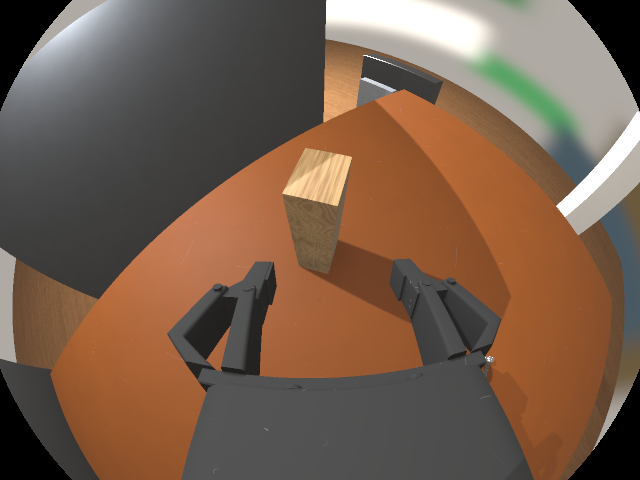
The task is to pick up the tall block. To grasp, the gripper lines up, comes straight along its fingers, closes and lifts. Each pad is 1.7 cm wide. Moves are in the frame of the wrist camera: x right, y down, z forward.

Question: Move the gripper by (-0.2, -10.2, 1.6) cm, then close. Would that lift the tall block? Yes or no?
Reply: No

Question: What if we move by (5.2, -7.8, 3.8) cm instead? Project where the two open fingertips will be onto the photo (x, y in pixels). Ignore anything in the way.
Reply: (353, 165) and (430, 170)

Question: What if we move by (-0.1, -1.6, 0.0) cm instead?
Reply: (273, 247) and (390, 245)

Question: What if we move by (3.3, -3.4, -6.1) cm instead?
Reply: (345, 190) and (508, 201)

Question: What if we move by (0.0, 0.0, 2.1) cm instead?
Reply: (282, 269) and (382, 267)

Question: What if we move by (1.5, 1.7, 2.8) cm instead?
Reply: (304, 291) and (396, 288)

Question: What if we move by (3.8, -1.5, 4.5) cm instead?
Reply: (335, 246) and (416, 244)

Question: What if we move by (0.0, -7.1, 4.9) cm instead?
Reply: (288, 178) and (370, 178)
